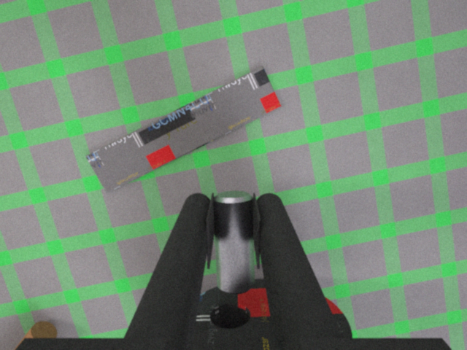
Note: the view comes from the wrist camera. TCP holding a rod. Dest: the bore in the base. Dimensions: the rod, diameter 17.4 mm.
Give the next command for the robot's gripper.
Move the rod 3.2 mm to the left and 4.6 mm toward the viewer. Then push it straight in.
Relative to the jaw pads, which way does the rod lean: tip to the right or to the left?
Right
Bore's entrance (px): (230, 315)
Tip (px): (235, 286)
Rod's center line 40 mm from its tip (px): (232, 201)
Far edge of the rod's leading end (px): (235, 278)
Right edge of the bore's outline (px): (250, 314)
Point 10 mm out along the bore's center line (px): (229, 294)
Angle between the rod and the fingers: 95.2 degrees
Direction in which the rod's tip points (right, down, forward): [0.03, 0.99, 0.17]
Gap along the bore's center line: 11.4 mm
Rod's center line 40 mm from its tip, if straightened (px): (232, 201)
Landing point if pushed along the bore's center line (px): (237, 308)
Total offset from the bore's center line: 5.6 mm
